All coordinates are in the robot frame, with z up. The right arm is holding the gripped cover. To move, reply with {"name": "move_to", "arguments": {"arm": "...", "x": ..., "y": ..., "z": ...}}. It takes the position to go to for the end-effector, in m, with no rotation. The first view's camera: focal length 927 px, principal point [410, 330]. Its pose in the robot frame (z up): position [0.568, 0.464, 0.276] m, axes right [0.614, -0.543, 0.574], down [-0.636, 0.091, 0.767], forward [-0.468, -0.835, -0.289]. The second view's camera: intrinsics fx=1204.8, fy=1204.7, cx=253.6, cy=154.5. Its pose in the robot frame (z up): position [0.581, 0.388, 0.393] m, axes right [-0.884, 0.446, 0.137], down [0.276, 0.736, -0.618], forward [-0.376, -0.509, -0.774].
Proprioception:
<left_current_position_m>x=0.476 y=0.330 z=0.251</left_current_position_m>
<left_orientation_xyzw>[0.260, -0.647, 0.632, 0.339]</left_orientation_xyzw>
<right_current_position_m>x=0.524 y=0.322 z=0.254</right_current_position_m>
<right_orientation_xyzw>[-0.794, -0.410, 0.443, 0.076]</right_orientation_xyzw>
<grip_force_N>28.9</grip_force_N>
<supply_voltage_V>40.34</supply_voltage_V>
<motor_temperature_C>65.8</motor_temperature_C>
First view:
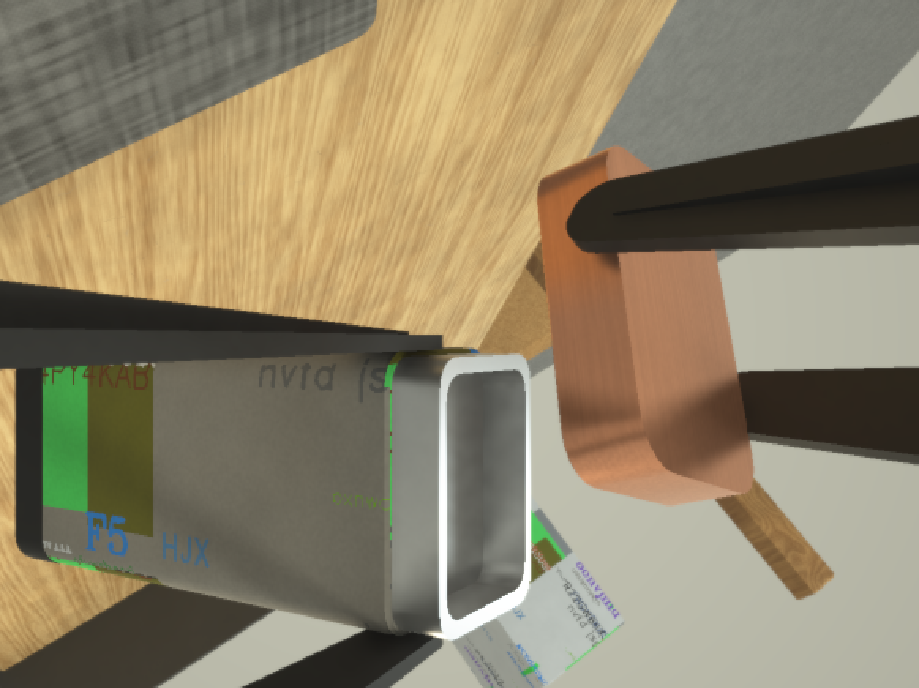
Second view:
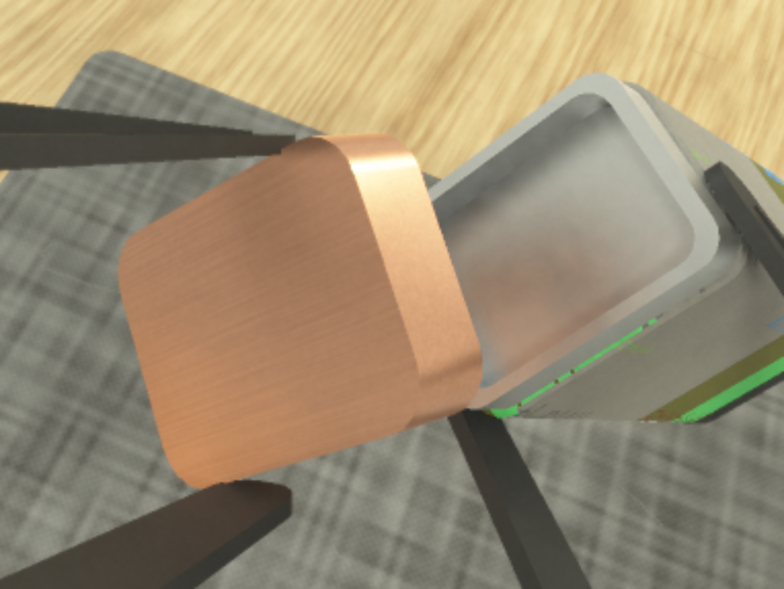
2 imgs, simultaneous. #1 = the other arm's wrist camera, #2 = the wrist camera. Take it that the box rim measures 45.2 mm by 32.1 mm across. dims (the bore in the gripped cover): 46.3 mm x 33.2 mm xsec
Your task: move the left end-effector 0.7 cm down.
{"name": "move_to", "arguments": {"arm": "left", "x": 0.476, "y": 0.330, "z": 0.244}}
